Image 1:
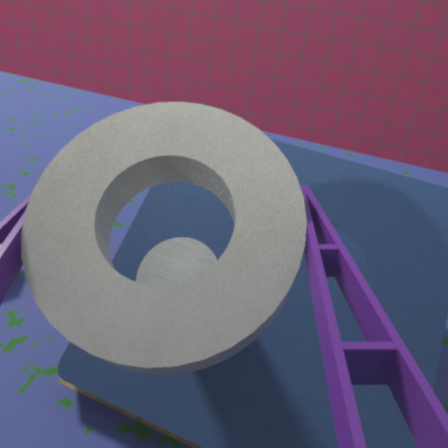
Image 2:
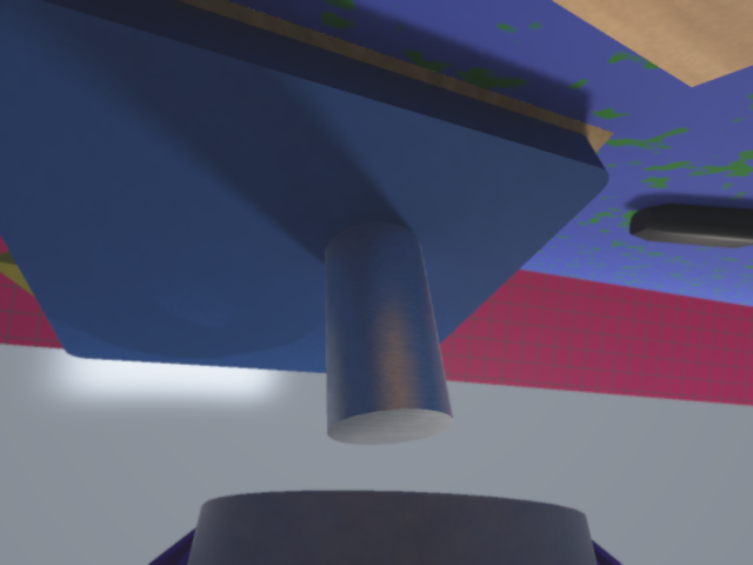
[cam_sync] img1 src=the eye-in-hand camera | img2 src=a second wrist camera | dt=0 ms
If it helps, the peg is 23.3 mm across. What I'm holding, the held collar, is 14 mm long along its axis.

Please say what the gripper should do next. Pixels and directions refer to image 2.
Tilt the held collar's rear end 6° right, pivoting on its leading end. Move the held collar 6 mm closer to the camera. Then slide it straight on.
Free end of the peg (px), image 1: (177, 277)
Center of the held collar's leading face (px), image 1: (172, 237)
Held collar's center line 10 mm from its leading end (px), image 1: (167, 222)
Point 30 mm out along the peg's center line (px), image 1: (147, 239)
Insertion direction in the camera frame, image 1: [0.11, 0.48, 0.87]
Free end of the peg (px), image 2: (390, 429)
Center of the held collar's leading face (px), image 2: (390, 515)
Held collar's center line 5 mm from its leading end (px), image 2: (390, 549)
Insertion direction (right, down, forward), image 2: [-0.08, -0.82, 0.56]
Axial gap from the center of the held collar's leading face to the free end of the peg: 13 mm
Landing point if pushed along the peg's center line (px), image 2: (383, 438)
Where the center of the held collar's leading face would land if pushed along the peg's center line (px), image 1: (183, 254)

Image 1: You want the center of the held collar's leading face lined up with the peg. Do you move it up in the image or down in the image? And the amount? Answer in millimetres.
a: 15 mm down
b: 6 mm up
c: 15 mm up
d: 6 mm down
d

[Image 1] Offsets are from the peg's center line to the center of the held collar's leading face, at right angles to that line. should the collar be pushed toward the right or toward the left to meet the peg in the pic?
toward the left

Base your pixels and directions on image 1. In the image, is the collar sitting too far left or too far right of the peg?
Right
